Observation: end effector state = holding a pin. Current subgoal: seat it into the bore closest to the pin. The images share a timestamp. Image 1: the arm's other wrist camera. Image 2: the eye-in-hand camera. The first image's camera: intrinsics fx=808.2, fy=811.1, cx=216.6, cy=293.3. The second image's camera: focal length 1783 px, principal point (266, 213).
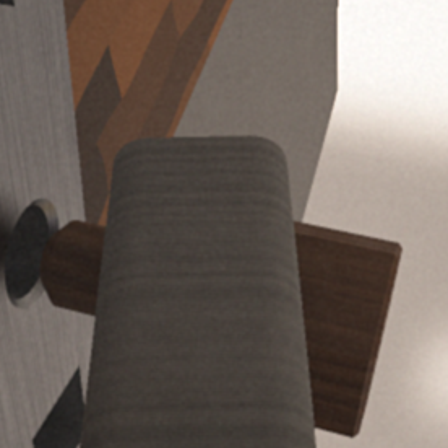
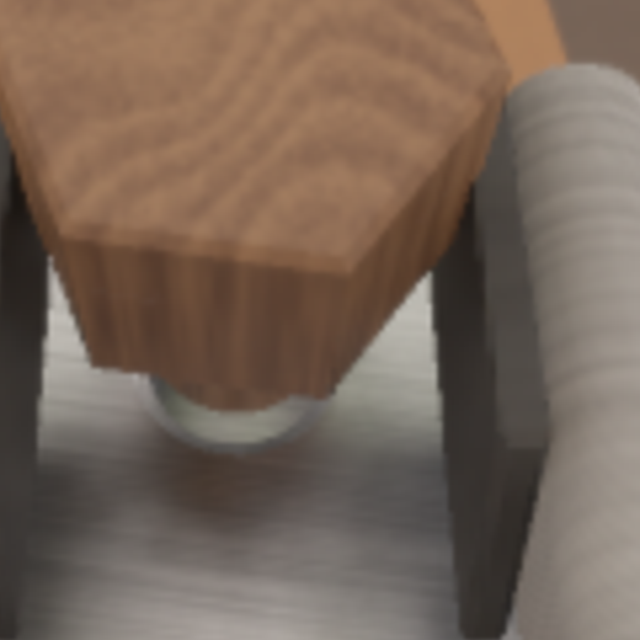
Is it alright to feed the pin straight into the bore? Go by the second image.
Yes. It's lined up and straight, so guide it straight in.
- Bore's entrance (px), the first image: (33, 254)
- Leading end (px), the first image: (53, 260)
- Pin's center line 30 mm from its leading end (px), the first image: (325, 324)
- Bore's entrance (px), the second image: (236, 350)
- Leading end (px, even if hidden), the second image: (237, 339)
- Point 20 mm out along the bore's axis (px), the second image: (236, 213)
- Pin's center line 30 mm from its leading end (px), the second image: (238, 99)
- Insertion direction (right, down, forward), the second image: [-0.01, 0.39, 0.92]
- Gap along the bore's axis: 2.5 mm
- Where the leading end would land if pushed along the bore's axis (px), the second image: (237, 354)
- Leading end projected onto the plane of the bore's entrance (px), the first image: (32, 255)
